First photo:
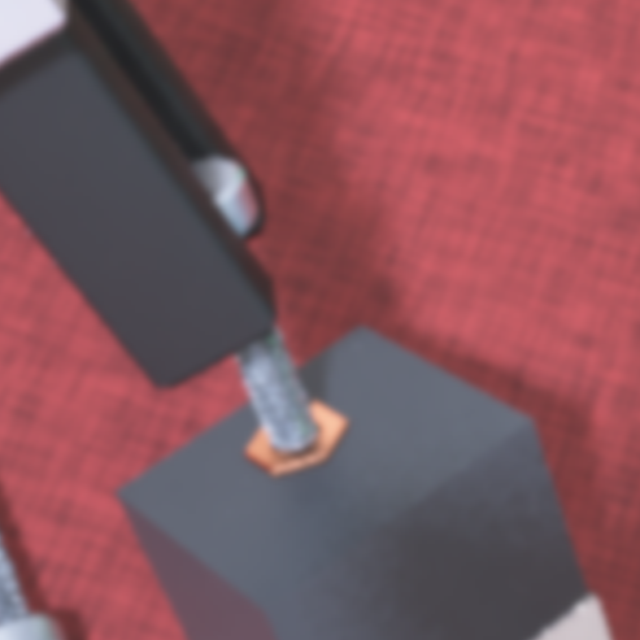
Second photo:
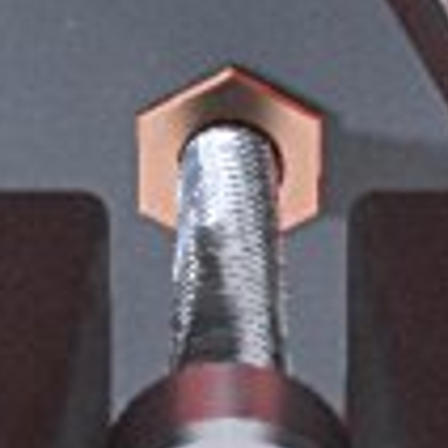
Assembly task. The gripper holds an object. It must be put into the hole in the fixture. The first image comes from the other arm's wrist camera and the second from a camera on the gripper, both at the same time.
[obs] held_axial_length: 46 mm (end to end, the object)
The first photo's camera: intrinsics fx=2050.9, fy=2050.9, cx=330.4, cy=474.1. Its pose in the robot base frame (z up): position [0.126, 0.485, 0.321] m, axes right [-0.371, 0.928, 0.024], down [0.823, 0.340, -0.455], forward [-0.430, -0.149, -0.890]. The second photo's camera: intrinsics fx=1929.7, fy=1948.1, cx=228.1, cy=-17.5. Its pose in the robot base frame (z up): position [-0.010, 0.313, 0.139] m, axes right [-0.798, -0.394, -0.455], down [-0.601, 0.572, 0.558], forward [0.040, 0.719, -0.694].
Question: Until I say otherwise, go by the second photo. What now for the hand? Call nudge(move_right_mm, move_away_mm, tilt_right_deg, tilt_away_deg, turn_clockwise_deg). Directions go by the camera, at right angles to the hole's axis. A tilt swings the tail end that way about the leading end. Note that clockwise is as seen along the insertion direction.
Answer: nudge(0.2, 0.0, 0, 0, 0)
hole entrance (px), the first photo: (295, 435)
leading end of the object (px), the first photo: (295, 435)
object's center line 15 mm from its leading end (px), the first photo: (262, 358)
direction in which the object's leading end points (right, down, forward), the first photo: [0.31, 0.76, 0.58]
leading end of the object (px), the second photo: (228, 169)
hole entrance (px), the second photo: (230, 168)
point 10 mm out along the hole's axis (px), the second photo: (231, 230)
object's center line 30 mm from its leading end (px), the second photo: (228, 383)
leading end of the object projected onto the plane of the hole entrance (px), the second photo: (228, 168)
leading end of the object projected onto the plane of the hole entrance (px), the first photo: (295, 436)
